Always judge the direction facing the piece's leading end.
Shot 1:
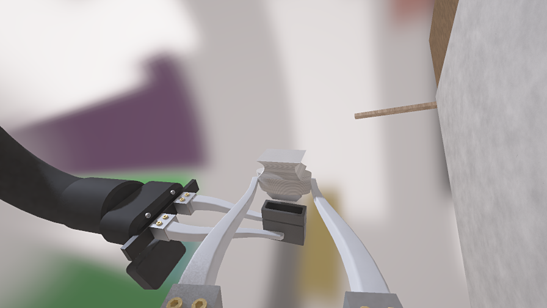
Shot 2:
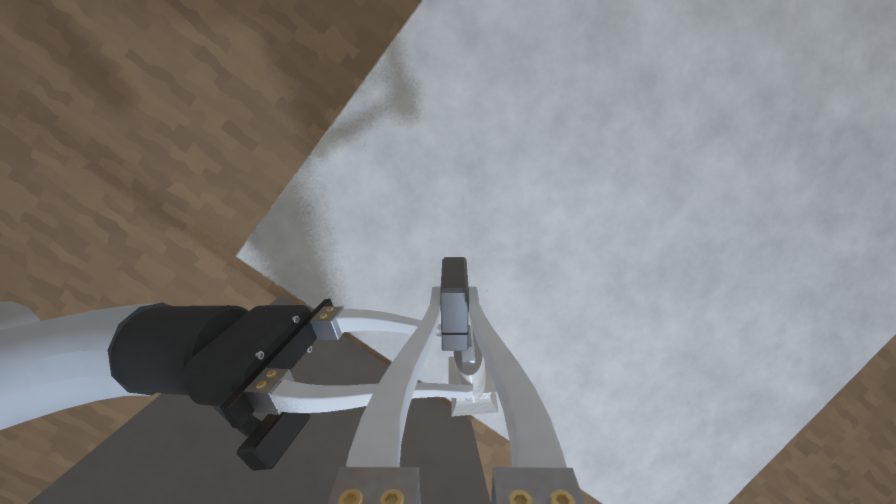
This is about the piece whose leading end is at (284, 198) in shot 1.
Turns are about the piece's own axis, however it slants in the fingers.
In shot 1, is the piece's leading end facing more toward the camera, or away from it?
away
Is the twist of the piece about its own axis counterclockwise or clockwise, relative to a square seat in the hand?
counterclockwise
